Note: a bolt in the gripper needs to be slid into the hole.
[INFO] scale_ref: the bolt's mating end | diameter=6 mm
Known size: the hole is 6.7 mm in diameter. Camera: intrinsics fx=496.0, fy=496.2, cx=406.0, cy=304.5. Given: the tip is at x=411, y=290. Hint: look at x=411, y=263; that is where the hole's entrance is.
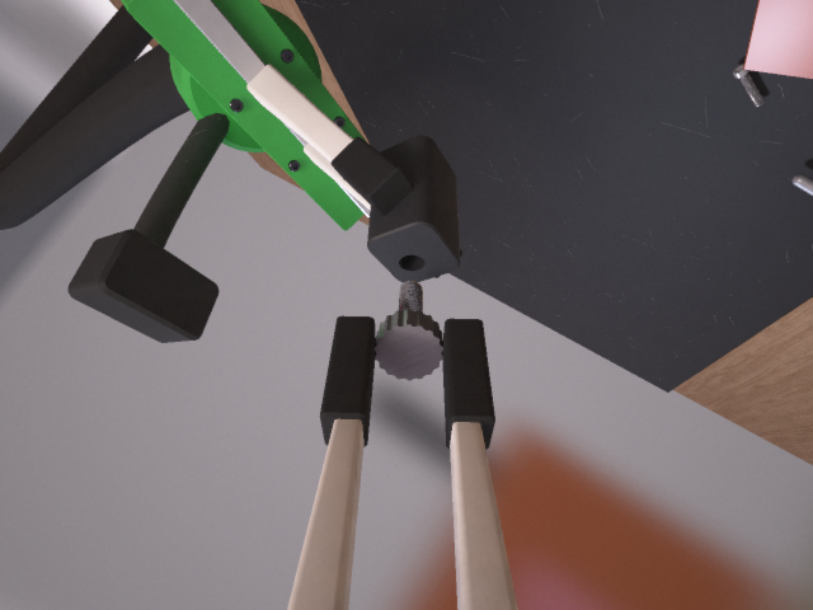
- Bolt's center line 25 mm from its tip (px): x=409, y=348
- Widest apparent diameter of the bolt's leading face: 23 px
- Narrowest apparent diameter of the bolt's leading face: 20 px
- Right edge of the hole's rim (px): x=424, y=263
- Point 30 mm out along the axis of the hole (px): x=409, y=368
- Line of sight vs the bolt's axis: 29 degrees
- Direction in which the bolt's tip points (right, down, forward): [0.03, -0.51, 0.86]
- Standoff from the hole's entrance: 7 mm
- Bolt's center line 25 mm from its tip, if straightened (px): x=409, y=381
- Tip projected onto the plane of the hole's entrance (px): x=411, y=267
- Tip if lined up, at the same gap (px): x=411, y=285
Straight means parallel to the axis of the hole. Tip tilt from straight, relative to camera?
26° away from the camera.
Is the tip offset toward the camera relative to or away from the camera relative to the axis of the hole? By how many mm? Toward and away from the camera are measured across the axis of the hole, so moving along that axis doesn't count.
Away, 2 mm
